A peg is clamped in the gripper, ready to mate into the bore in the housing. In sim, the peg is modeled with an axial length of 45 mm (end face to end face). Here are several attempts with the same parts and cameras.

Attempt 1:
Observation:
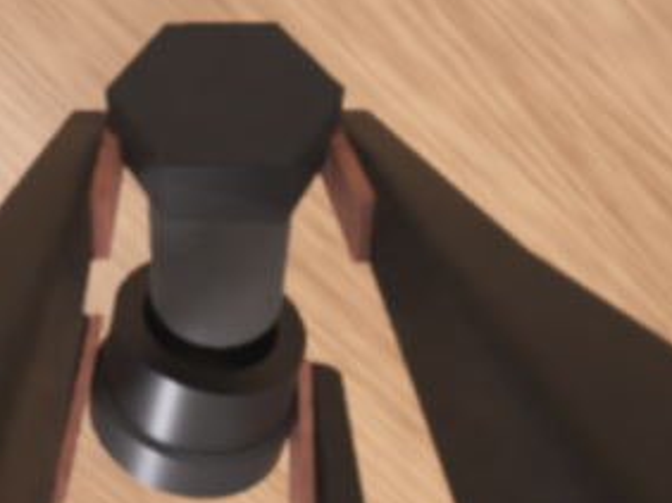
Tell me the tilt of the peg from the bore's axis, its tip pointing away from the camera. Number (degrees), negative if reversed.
15

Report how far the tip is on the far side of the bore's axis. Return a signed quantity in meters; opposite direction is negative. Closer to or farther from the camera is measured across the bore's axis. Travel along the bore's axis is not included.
-0.0028
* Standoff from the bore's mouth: 0.0090 m

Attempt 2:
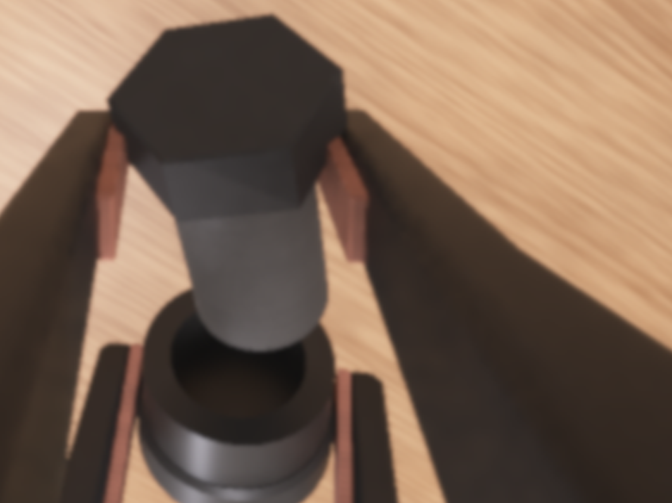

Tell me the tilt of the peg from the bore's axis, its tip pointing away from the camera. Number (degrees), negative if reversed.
2
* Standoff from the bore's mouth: 0.0175 m

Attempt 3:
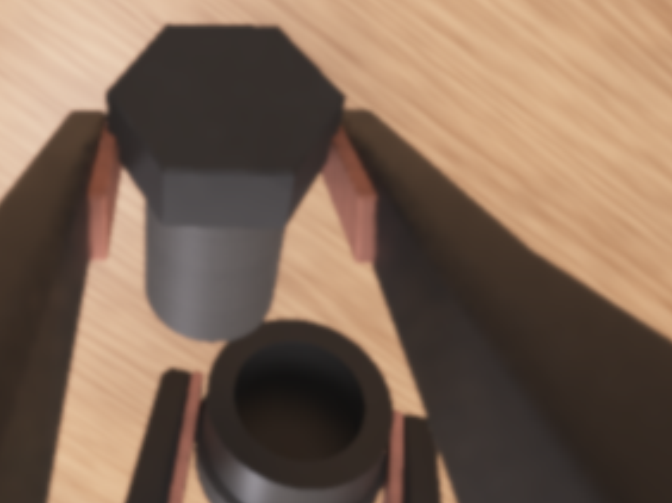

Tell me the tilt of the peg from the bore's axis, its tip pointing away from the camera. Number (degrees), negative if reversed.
2

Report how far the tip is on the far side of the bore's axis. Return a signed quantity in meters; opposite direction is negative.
0.0009
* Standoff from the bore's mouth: 0.0283 m

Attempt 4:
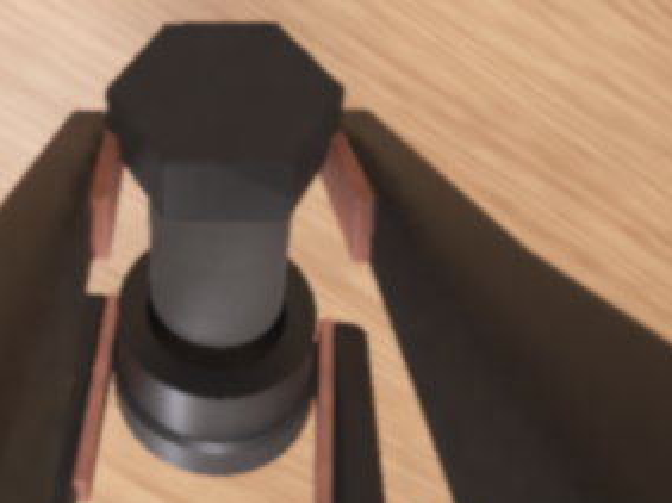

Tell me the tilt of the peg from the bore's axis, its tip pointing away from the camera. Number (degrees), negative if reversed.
0

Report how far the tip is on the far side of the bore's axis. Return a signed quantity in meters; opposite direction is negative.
0.0000
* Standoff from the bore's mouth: 0.0053 m

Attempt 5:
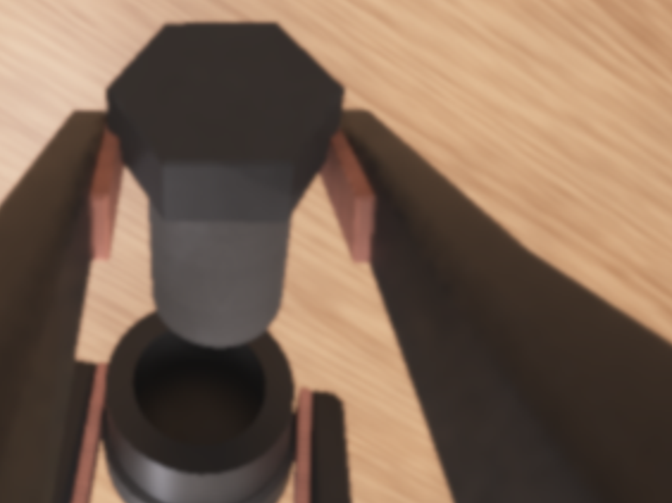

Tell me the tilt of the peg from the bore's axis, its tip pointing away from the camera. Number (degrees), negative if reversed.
0

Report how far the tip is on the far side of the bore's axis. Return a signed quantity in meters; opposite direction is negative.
0.0040
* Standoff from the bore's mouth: 0.0224 m

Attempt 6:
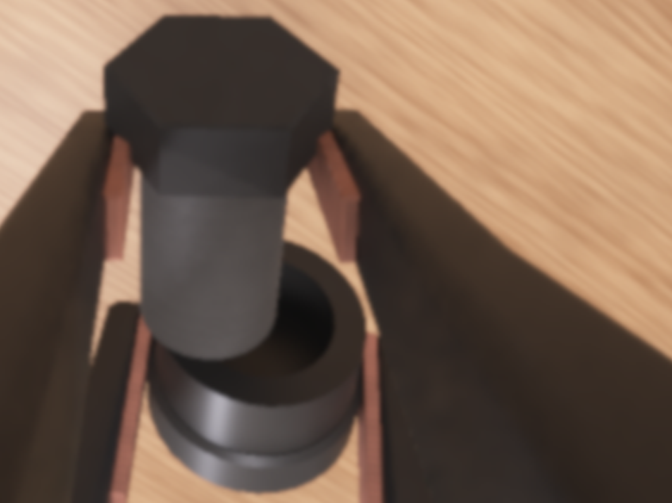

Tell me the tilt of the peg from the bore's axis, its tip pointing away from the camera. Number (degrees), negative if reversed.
-6

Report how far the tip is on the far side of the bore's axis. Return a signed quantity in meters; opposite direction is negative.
-0.0021
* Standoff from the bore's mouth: 0.0028 m

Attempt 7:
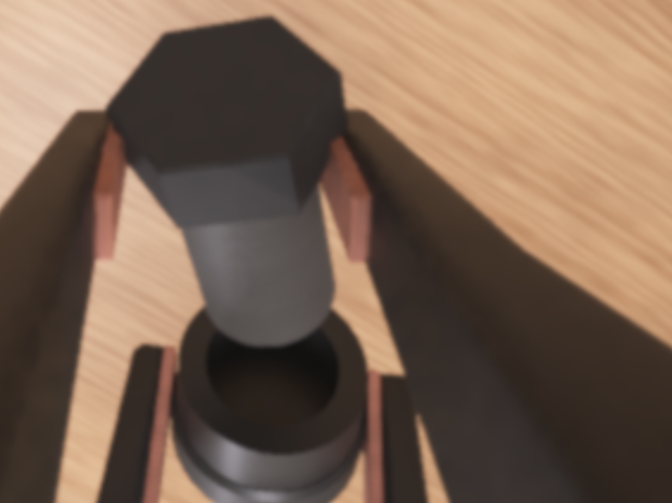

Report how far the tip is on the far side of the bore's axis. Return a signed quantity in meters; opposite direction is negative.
0.0005
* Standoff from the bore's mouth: 0.0218 m

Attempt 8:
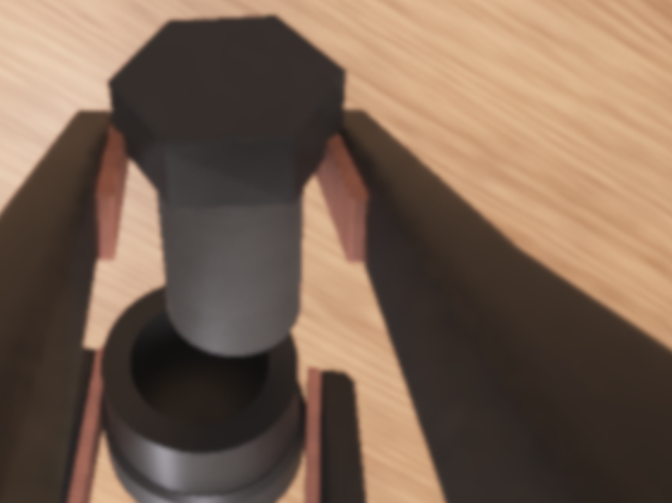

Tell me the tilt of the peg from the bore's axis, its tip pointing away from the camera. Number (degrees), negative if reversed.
-4

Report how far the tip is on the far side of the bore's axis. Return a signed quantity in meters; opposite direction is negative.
0.0020
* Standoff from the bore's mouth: 0.0135 m
